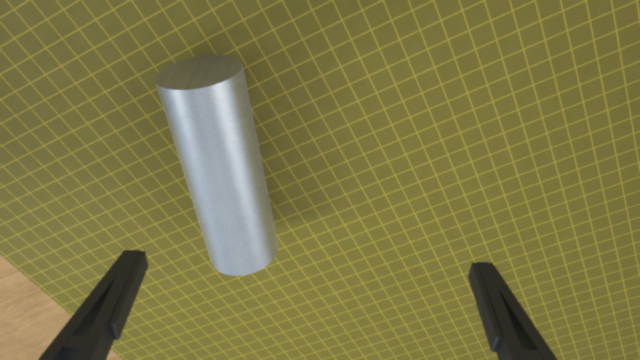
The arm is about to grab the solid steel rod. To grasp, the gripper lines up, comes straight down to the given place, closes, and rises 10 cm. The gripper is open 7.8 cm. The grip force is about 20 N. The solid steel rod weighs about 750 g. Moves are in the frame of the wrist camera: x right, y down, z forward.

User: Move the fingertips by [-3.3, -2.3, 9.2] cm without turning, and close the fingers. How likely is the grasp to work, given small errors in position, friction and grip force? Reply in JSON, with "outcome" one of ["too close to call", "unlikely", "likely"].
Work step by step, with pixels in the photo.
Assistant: Open fingertips: [142, 169] and [327, 176]
Their height above the table: 3.3 cm
Way in: clear.
The fingers overlap it by 0.2 cm from their tips.
They meet a corner or a slope.
That's too steep for friction to hold.
Answer: {"outcome": "unlikely"}
